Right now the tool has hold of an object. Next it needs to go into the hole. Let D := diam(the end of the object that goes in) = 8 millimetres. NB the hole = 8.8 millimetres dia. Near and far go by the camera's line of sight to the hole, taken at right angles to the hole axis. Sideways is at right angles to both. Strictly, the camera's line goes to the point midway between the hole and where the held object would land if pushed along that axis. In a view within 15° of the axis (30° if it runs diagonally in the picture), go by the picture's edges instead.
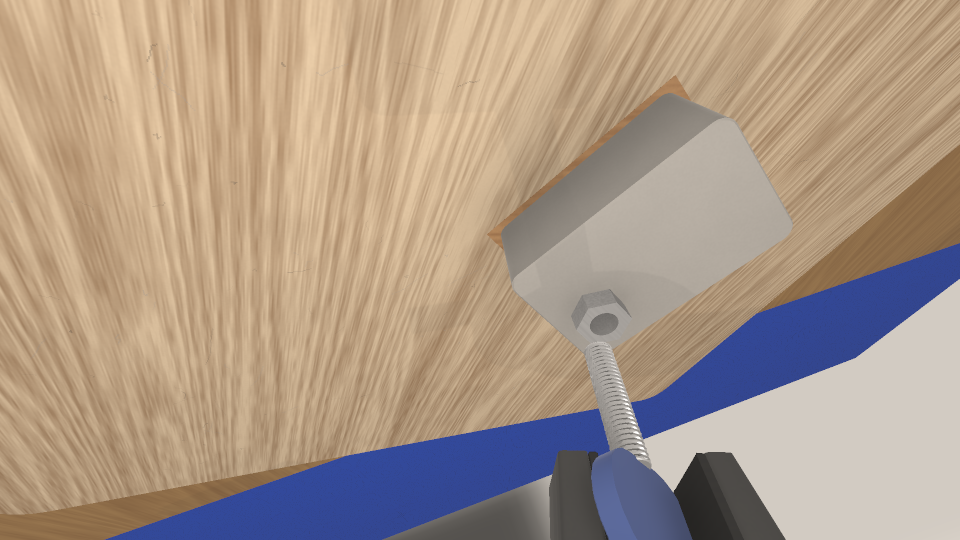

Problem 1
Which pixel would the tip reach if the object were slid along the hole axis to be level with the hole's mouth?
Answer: (586, 324)
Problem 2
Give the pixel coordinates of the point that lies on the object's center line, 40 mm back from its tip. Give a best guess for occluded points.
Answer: (641, 493)
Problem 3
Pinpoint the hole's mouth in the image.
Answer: (604, 324)
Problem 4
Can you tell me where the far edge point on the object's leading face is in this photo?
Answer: (601, 358)
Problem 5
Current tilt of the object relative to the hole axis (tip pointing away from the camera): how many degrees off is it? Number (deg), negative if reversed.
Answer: -2
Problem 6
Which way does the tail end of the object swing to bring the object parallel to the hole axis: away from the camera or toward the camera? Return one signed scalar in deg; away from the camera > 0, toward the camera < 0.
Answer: -2
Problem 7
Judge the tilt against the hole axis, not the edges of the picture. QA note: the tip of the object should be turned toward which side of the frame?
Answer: Left
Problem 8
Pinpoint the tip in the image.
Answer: (597, 350)
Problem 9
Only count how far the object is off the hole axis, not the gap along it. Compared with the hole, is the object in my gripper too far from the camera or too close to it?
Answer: It's too close to the camera.
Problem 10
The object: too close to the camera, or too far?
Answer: Too close
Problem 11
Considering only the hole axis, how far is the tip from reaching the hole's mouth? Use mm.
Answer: 12 mm
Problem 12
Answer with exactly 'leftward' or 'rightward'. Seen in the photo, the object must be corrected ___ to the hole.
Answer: rightward
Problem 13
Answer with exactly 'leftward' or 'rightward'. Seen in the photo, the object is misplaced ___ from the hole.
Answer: leftward
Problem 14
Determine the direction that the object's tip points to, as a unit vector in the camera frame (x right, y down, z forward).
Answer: [-0.01, -0.59, 0.81]
